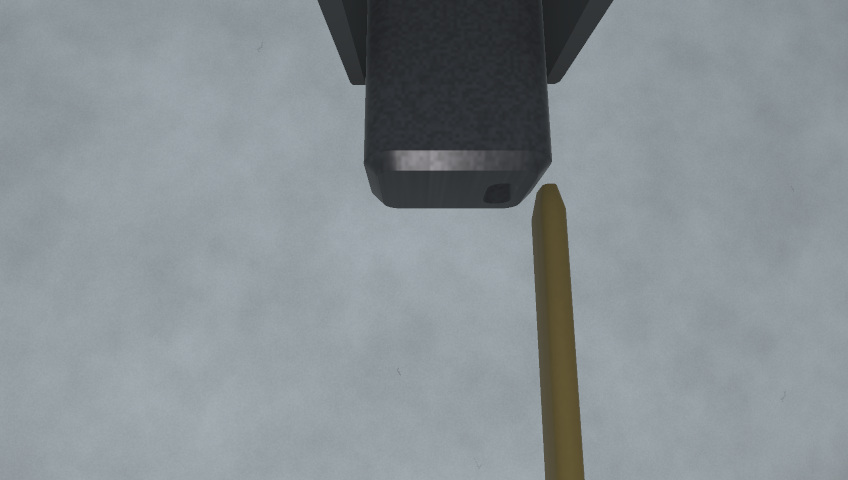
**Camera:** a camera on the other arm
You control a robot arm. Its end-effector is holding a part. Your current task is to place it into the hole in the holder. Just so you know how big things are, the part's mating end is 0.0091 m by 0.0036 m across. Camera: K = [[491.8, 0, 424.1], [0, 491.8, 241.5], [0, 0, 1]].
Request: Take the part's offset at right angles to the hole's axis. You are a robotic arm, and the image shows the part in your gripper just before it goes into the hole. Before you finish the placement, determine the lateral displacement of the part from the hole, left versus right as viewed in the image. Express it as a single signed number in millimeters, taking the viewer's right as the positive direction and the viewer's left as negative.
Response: +7.1 mm
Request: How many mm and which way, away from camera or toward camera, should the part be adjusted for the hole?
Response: 1.3 mm away from the camera.
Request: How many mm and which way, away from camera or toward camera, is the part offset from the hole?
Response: 1.3 mm toward the camera.
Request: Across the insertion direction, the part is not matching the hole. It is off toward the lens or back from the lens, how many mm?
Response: Toward the lens, 1.3 mm.
